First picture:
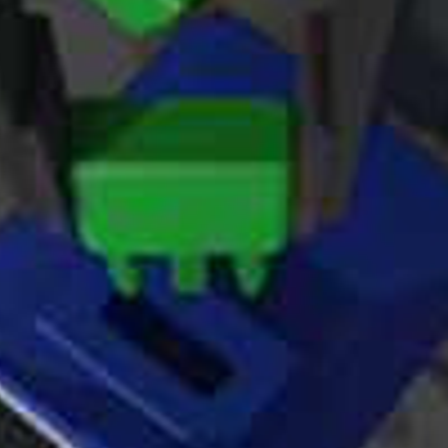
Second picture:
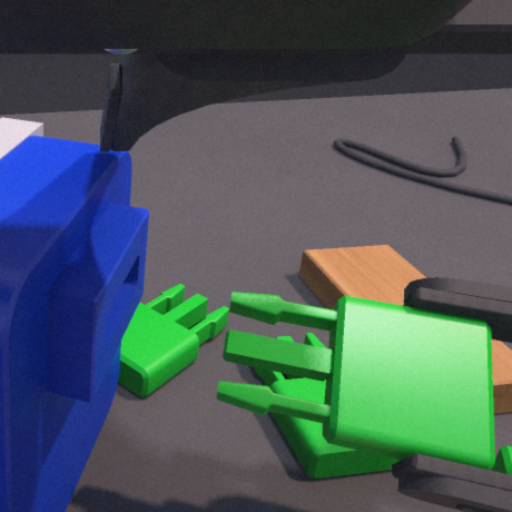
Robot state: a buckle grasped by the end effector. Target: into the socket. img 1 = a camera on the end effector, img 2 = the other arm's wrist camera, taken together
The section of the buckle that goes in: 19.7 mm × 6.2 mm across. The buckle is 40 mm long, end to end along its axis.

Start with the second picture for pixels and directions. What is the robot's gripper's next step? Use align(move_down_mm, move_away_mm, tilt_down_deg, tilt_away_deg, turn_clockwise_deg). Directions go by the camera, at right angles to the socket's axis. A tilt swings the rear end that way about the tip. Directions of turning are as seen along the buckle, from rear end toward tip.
align(-4.0, -3.4, 2, -3, 38)

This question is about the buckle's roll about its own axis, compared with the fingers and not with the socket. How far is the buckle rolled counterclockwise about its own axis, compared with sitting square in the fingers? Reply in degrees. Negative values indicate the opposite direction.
0
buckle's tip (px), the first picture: (190, 269)
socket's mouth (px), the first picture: (167, 338)
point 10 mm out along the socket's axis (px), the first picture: (167, 319)
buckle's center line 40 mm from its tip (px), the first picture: (180, 132)
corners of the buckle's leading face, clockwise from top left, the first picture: (122, 247), (258, 247), (258, 292), (121, 292)
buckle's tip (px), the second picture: (224, 344)
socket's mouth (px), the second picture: (123, 298)
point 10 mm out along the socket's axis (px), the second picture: (178, 310)
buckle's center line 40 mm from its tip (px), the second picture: (481, 397)
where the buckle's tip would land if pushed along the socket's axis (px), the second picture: (122, 321)
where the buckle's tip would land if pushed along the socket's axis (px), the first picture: (188, 309)

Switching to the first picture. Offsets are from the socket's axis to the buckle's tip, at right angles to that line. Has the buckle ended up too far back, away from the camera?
Yes

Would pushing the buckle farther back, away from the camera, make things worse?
Yes
